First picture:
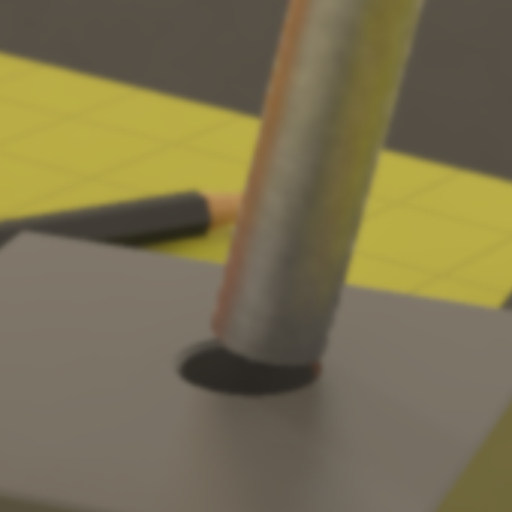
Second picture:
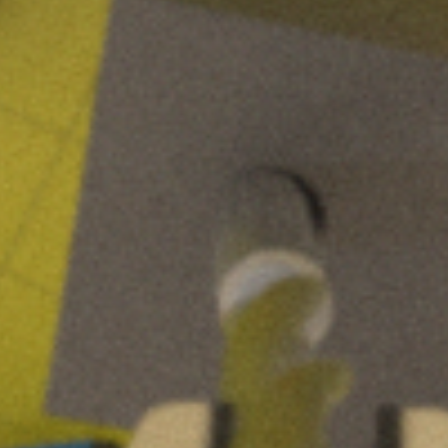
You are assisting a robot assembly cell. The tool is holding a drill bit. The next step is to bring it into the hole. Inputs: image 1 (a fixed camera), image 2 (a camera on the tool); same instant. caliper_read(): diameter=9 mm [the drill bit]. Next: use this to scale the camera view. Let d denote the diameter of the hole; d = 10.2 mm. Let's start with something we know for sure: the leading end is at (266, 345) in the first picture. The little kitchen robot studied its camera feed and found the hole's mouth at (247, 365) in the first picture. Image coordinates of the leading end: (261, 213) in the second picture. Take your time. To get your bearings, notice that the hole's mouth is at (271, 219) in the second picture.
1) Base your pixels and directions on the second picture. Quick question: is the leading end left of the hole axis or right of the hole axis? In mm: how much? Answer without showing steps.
1.0 mm left
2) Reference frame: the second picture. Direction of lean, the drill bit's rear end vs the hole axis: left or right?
Right
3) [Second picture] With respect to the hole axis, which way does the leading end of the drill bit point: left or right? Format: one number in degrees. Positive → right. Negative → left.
-2.8
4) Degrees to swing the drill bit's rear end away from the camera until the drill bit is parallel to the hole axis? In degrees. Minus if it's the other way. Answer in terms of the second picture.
+11.9
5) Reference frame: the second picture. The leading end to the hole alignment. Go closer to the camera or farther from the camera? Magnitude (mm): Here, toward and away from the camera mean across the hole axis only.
1.2 mm farther
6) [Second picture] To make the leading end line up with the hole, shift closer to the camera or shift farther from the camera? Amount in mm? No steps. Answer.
1.2 mm farther
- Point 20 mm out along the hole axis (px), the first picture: (256, 112)
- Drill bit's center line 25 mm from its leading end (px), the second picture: (270, 271)
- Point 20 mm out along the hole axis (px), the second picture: (264, 307)
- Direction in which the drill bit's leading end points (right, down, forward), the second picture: [-0.06, -0.28, 0.96]
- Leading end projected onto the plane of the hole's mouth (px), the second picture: (262, 208)
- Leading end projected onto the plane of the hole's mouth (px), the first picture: (265, 362)
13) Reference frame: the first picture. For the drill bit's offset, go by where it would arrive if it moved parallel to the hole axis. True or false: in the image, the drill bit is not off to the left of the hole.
True
